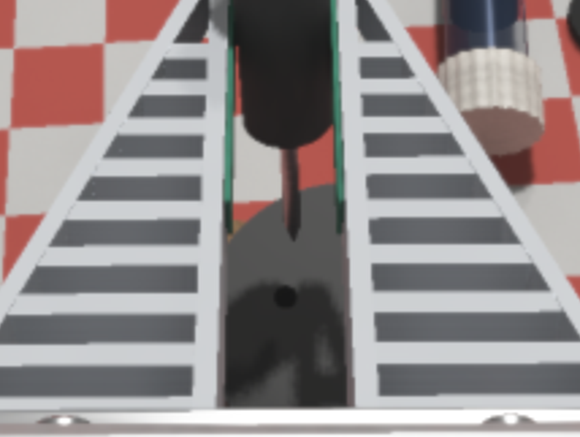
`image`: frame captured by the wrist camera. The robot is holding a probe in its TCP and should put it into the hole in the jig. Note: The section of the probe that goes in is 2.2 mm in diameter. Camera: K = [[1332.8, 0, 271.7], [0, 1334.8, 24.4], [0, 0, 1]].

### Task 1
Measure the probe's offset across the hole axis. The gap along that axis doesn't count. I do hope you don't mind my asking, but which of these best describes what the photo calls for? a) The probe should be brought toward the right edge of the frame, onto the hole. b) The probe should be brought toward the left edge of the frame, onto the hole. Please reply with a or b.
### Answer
b

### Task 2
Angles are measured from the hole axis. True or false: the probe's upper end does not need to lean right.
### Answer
false

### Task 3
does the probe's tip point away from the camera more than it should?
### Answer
no

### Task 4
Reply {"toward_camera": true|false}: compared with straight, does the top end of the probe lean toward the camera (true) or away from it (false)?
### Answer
{"toward_camera": false}

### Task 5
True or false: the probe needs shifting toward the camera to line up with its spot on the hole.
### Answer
True

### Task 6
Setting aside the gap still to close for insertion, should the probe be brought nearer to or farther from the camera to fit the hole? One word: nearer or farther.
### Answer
nearer

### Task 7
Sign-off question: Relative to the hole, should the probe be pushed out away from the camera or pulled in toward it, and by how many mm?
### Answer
In toward the camera, 3 mm
